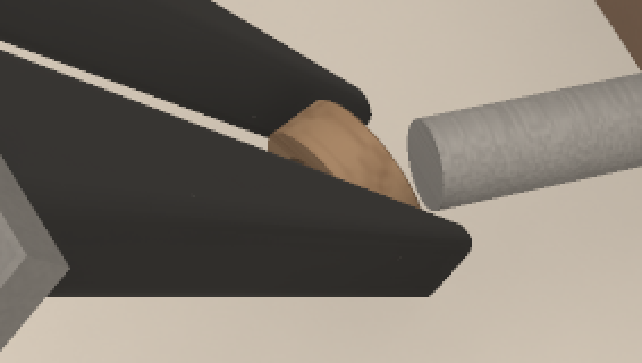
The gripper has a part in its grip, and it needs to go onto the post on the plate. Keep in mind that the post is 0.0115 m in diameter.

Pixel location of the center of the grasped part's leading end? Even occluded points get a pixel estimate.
[368, 170]
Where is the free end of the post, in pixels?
[425, 165]
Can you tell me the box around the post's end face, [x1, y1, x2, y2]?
[407, 118, 443, 211]
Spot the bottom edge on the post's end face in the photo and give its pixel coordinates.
[435, 211]
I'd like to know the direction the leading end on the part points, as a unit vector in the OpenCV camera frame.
[0.75, -0.57, 0.32]
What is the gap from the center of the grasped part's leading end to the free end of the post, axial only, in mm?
7 mm
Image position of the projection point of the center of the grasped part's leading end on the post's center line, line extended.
[372, 176]
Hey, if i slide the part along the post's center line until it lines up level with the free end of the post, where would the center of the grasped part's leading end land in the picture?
[422, 159]
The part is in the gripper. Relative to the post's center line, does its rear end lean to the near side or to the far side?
Near side
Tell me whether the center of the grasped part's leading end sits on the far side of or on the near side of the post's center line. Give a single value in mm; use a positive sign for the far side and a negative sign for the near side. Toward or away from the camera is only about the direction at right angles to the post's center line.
1
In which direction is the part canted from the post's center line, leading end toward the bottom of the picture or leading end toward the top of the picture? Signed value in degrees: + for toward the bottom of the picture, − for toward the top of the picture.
-23.8
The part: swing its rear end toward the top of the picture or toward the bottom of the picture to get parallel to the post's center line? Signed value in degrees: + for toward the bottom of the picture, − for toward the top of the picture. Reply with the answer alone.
-23.8
